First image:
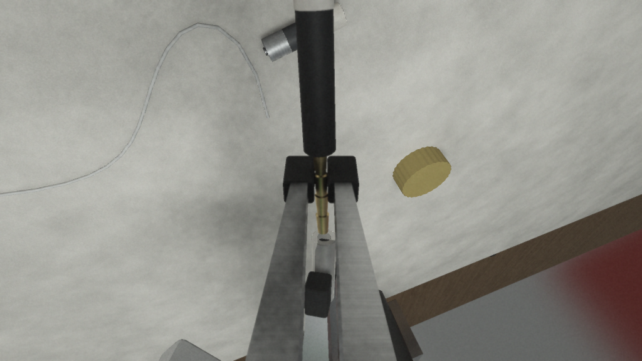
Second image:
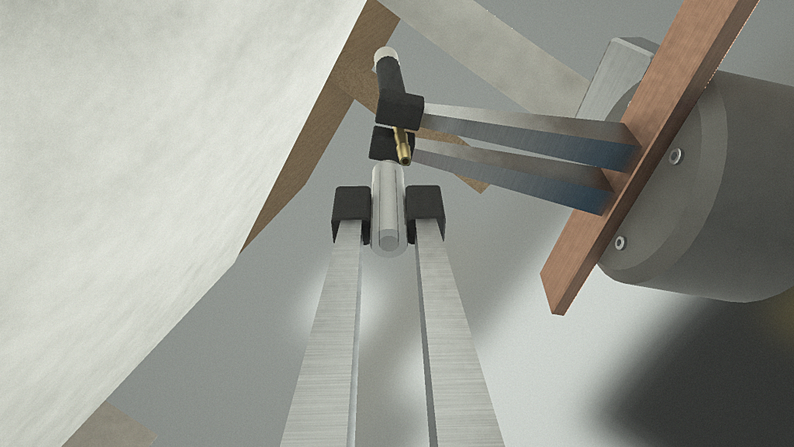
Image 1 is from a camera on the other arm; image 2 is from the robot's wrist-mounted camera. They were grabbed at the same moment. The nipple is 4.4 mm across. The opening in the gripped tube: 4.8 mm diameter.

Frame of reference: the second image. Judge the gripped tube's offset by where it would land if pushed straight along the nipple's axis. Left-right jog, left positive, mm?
-6 mm
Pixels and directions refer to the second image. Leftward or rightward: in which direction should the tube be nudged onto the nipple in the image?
Rightward
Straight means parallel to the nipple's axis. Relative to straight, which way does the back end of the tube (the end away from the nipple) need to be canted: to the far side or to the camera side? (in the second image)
Far side
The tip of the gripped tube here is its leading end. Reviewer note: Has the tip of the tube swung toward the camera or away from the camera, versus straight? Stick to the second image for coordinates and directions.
The tip has swung 4.2° away from the camera.
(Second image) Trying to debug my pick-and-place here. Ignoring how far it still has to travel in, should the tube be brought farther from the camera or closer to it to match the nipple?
Farther
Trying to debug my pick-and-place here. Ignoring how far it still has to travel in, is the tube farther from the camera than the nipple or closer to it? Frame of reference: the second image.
Closer
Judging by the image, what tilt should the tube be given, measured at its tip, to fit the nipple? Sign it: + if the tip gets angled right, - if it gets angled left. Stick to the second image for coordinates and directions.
-3.4°
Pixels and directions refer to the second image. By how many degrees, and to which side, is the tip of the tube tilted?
3.4° to the right
